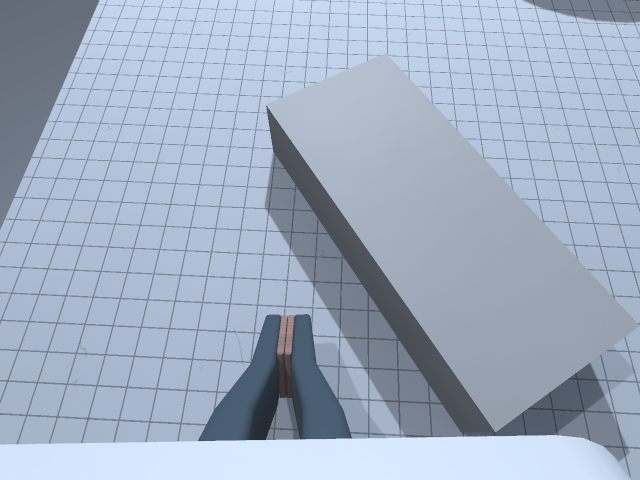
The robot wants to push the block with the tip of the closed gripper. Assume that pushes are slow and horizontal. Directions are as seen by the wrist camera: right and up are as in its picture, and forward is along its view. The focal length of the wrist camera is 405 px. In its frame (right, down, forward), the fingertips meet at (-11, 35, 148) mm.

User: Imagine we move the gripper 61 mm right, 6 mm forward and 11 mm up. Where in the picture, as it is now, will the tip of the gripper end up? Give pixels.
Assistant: (451, 303)

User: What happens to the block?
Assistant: It slides, and turns counterclockwise by about 20° (seen from above).
